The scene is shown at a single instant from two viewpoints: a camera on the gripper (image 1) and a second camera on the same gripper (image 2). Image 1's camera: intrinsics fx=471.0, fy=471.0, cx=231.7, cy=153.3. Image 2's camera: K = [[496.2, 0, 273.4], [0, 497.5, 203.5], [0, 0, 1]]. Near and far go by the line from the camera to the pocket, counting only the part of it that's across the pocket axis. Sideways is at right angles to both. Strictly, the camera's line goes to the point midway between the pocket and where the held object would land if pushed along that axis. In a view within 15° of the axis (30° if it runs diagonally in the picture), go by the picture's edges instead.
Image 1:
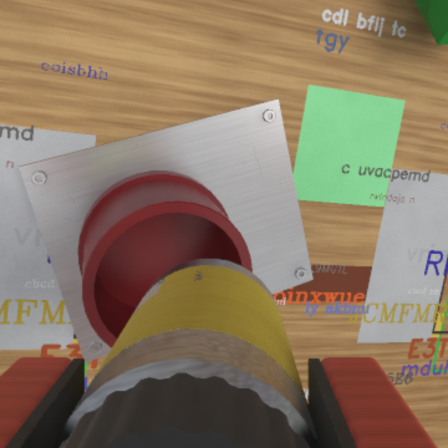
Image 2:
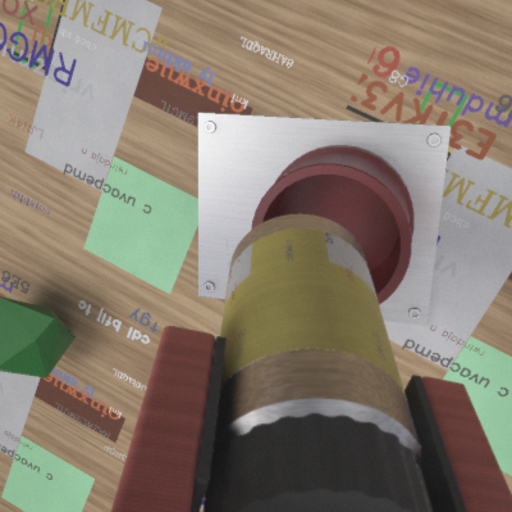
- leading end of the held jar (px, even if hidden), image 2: (297, 269)
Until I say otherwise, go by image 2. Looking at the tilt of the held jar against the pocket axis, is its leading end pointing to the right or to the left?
left
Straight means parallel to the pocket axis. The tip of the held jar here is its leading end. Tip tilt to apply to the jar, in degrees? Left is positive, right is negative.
-17°
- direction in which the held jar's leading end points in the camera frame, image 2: [0.00, -0.46, 0.89]
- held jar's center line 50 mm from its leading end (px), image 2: (308, 417)
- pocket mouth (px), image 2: (328, 243)
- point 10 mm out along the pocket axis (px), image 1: (176, 298)
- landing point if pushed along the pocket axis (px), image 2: (313, 239)
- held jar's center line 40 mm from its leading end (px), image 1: (198, 412)
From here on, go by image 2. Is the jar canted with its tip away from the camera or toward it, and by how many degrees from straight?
Tip toward the camera, 9°
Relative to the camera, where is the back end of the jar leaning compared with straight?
Away from the camera
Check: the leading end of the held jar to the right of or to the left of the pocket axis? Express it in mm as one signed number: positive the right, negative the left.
-5
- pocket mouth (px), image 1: (171, 284)
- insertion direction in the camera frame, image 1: [-0.28, -0.17, 0.94]
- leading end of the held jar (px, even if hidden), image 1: (209, 329)
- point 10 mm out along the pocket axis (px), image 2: (324, 253)
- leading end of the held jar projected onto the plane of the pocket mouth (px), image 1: (187, 281)
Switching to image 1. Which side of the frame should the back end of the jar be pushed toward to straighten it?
Right
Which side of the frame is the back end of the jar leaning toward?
Left
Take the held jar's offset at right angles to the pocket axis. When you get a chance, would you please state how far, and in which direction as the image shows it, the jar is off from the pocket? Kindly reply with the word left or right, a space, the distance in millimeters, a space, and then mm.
right 5 mm
